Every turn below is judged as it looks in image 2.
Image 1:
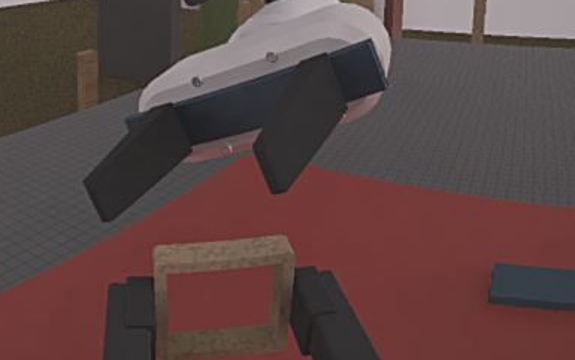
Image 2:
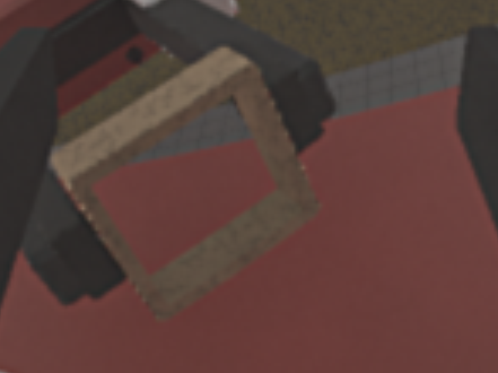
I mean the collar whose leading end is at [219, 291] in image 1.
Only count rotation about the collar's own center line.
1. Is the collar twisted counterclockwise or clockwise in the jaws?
Clockwise

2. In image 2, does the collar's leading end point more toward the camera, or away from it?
Toward

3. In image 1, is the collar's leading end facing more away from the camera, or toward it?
Away
